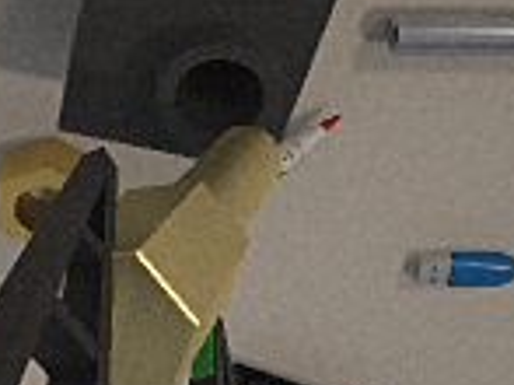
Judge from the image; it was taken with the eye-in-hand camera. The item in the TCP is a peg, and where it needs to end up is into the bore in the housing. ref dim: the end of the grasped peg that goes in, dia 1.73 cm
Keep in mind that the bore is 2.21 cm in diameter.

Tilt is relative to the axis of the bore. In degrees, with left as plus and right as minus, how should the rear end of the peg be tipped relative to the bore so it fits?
-14°
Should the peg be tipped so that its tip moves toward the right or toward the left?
Its tip should move toward the left.
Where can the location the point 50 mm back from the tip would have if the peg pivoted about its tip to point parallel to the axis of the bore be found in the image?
(259, 307)
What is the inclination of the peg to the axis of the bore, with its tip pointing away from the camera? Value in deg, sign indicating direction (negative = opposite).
23
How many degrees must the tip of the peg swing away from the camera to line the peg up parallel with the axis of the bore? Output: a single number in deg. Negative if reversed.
-23
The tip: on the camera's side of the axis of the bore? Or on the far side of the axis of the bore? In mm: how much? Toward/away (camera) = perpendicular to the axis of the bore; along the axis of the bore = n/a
Far side, 14 mm
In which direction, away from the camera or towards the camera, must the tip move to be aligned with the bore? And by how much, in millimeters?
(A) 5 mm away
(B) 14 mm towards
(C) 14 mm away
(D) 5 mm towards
B
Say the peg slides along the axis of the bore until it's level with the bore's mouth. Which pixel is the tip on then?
(247, 142)
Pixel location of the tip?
(248, 157)
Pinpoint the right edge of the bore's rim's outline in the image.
(265, 95)
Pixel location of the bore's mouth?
(220, 98)
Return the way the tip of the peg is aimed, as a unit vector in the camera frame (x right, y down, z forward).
[0.39, -0.37, 0.85]
